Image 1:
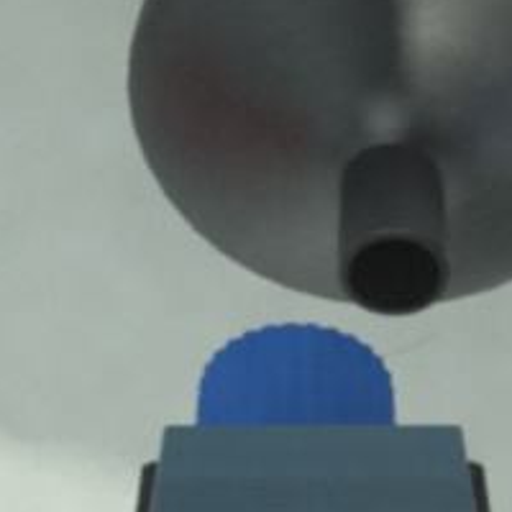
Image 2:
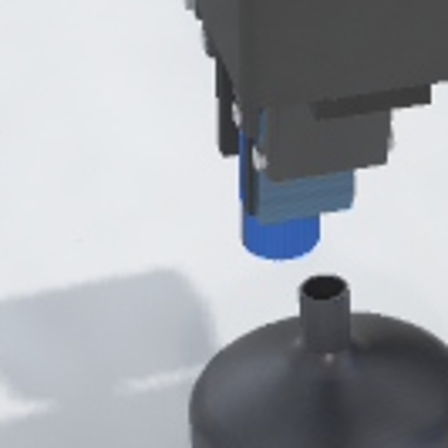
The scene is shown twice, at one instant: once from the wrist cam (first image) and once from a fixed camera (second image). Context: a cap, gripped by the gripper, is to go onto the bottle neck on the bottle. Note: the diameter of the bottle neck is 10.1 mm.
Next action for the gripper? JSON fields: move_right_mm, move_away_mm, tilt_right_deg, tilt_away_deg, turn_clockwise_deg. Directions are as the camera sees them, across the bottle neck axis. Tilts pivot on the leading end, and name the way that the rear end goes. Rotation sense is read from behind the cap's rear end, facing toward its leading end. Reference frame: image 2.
{"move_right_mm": 7.8, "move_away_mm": 1.5, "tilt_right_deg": -3, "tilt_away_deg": 2, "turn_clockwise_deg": 0}
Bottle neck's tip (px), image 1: (394, 275)
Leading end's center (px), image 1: (296, 391)
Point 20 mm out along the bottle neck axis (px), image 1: (399, 462)
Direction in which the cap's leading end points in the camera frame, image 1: [0.00, -0.51, 0.86]
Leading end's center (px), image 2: (280, 237)
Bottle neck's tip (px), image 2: (323, 288)
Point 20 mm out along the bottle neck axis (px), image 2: (318, 204)
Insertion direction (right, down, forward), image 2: [-0.02, 0.87, 0.50]
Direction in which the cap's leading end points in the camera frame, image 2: [-0.08, 0.85, 0.52]
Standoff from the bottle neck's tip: 14 mm
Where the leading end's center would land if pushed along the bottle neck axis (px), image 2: (284, 295)
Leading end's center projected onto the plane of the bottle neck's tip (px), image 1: (304, 270)
